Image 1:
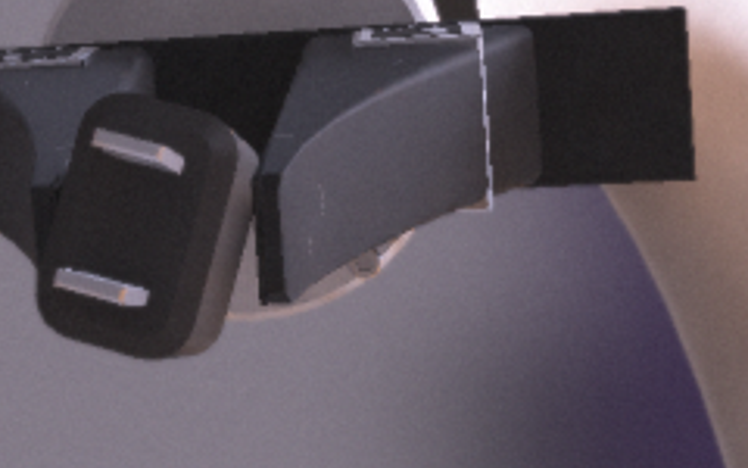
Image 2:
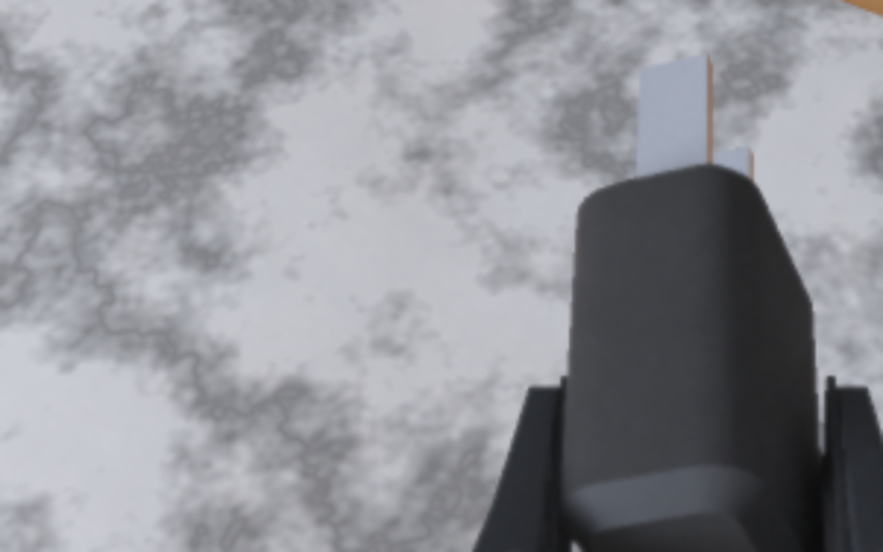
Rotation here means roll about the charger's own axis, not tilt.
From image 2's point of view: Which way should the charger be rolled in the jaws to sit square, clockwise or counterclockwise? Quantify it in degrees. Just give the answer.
clockwise, 18°

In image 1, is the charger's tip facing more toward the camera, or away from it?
toward

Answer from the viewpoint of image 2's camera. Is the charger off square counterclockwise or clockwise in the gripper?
counterclockwise

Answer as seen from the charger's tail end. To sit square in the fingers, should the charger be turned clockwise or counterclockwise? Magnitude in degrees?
clockwise, 18°
